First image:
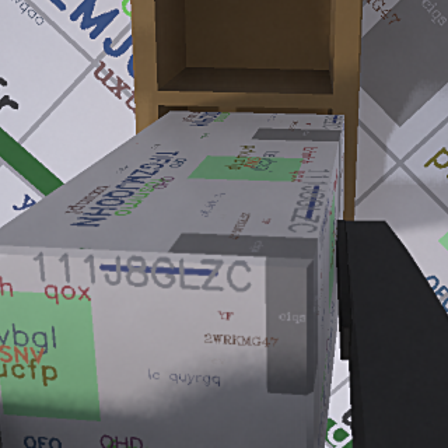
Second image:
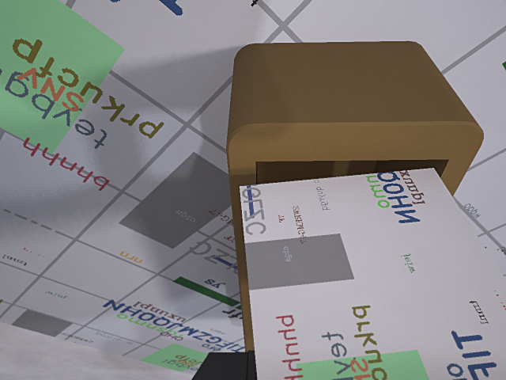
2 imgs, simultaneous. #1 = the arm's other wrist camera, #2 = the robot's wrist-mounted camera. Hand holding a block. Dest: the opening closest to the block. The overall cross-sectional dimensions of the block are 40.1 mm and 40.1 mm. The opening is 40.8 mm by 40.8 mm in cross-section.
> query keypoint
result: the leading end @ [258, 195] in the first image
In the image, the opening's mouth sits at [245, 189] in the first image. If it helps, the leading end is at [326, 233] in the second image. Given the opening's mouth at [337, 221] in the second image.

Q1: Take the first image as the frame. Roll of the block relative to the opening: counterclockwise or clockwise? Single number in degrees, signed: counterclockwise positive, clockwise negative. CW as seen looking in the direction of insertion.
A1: 1
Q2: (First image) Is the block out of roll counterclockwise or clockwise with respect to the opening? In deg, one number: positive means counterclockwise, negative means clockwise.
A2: 1
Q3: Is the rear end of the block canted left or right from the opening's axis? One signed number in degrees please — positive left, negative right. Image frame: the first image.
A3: 6
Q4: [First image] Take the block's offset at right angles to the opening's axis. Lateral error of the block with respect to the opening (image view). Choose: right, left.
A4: Right
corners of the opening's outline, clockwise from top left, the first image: [157, 105], [332, 108], [327, 269], [163, 265]
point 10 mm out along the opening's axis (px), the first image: [241, 205]
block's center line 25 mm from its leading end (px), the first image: [235, 239]
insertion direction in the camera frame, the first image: [0.00, -0.23, 0.97]
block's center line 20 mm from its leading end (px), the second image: [348, 310]
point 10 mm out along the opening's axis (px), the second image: [344, 255]
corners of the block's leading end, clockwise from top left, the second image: [243, 185], [427, 168], [385, 267], [251, 281]
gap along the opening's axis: 4 mm
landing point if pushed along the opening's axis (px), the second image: [324, 221]
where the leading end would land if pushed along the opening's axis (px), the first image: [259, 190]
